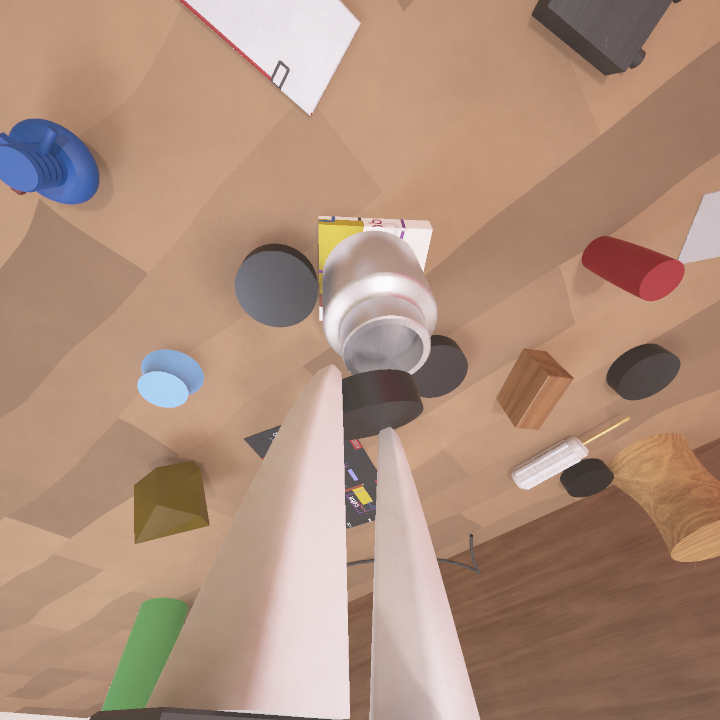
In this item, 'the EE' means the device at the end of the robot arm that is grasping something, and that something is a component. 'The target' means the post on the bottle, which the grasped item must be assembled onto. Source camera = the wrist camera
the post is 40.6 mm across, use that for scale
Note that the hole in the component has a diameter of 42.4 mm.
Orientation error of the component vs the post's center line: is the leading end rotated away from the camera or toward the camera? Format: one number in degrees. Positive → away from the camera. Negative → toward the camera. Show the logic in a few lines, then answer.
Leading end at [364, 393]
10 mm back along its center line: [369, 414]
If it were straight, that would be at [366, 411]
The difference has a component of 5.0 px away from the camera
At about 1.46 px/mm, that's 5.0 / 1.46 = 3.4 mm
Its tail end leans asin(3.4 / 10) = 20° that way, so its leading end points toward the camera
Final answer: -20
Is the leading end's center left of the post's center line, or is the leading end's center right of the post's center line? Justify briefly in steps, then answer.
Leading end at [364, 393], post at [386, 353]
Gap along the axis ≈ 14.1 mm
Pushed straight on, it lands at [361, 370]
Its miss has a component of 27.7 px left
Scale that way ≈ 2.18 px/mm
Offset = 27.7 / 2.18 = 12.7 mm
Final answer: left
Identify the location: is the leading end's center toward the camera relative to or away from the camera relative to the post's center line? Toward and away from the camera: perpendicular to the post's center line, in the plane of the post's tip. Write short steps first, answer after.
Leading end at [364, 393], post at [386, 353]
Gap along the axis ≈ 14.1 mm
Pushed straight on, it lands at [361, 370]
Its miss has a component of 12.8 px away from the camera
Scale that way ≈ 1.56 px/mm
Offset = 12.8 / 1.56 = 8.2 mm
Final answer: away
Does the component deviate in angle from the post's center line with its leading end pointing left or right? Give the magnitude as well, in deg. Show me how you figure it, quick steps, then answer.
Leading end at [364, 393]
10 mm back along its center line: [369, 414]
If it were straight, that would be at [366, 411]
The difference has a component of 2.5 px right
At about 2.37 px/mm, that's 2.5 / 2.37 = 1.1 mm
Its tail end leans asin(1.1 / 10) = 6° that way, so its leading end points left
Final answer: left, 6°
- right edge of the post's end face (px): [429, 346]
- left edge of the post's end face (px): [344, 360]
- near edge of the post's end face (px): [382, 319]
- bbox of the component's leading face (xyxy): [313, 368, 413, 413]
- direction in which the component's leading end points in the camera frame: [-0.23, -0.87, 0.43]
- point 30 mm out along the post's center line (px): [397, 405]
